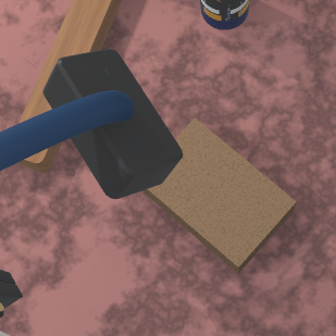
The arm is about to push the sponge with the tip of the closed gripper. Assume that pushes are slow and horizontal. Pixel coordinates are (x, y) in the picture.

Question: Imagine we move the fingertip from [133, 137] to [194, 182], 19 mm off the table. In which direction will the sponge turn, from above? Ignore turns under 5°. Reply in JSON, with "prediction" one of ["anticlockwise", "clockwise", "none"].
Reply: {"prediction": "none"}
